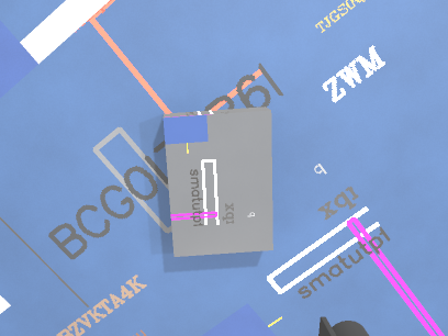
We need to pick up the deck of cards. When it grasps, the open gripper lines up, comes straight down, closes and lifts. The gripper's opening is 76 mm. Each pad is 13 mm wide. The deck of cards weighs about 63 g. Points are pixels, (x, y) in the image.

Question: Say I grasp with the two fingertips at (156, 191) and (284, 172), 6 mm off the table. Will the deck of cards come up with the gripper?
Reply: Yes
